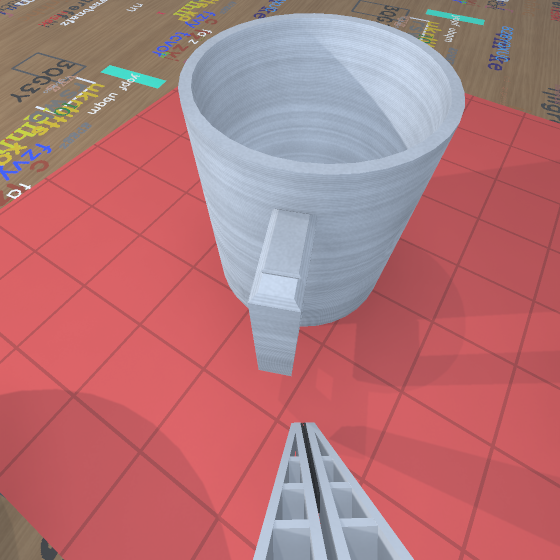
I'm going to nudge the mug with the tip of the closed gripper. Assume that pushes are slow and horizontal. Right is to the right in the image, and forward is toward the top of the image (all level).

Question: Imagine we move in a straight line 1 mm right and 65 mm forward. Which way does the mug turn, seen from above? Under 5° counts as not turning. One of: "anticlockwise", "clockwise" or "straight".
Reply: straight

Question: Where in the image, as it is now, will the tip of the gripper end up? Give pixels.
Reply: (299, 275)
